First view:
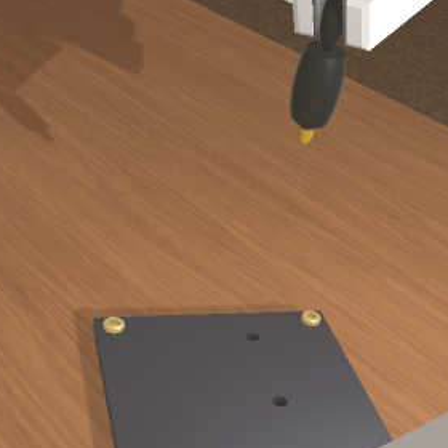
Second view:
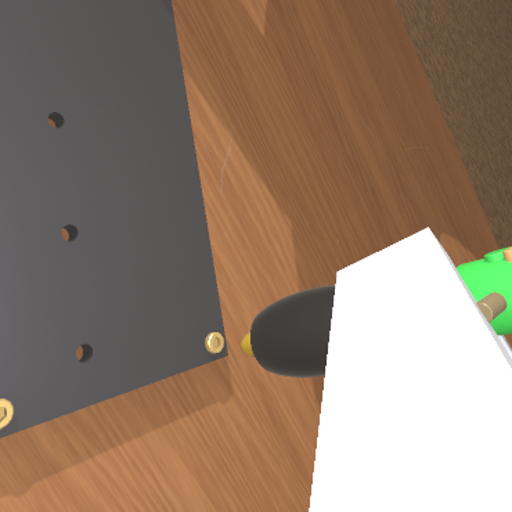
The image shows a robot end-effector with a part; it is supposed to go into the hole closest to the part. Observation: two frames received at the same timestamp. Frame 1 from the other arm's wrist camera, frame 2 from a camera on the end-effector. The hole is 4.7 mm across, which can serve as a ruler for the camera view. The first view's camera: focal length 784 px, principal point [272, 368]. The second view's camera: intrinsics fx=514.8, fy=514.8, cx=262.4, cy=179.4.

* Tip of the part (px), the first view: [303, 141]
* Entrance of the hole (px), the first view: [252, 336]
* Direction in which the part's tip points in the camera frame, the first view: [-0.20, 0.70, 0.69]
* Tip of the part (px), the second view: [246, 345]
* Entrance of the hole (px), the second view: [84, 353]
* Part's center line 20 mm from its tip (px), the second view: [336, 327]
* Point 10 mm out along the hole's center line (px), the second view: [103, 353]
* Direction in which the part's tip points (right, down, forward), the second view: [-0.67, 0.34, 0.66]
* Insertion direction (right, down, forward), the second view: [-0.71, 0.22, 0.67]
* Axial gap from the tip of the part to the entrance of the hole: 66.4 mm
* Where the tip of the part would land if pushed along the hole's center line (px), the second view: [69, 347]
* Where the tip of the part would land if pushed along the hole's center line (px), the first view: [266, 340]
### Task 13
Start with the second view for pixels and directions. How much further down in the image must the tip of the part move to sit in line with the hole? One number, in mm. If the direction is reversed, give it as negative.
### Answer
1.5
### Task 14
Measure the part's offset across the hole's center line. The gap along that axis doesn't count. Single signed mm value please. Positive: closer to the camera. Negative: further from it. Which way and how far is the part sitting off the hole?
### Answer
4.4
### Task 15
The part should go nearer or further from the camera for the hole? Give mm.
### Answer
Further, 4.4 mm.
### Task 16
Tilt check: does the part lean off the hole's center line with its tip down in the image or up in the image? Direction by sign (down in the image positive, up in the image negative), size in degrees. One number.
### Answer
7
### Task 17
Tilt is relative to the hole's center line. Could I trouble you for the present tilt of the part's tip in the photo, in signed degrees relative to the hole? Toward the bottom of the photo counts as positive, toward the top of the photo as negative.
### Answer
+7°
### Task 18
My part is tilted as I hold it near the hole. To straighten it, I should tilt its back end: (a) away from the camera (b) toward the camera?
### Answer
a
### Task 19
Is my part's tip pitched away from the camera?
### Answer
Yes.
